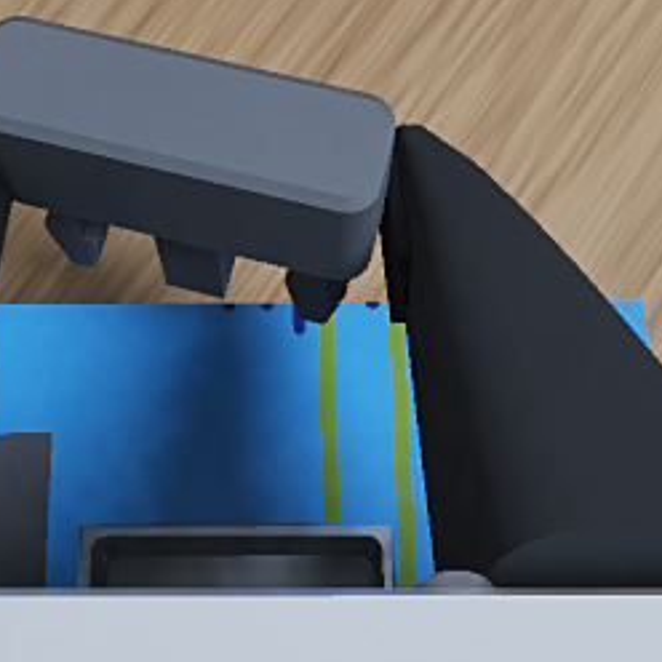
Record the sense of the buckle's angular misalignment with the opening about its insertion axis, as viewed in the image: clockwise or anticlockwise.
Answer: clockwise
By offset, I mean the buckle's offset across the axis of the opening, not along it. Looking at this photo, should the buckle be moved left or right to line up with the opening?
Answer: It should be moved right.
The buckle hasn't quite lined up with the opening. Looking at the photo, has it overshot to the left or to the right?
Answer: It has overshot to the left.
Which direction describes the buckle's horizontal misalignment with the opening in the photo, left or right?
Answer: Left
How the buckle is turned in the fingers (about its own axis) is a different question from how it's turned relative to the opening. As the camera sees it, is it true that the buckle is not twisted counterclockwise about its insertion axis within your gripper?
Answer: Yes
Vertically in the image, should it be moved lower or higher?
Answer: Lower
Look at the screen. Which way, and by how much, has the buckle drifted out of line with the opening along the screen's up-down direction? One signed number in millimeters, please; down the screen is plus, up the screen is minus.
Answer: -31.2 mm
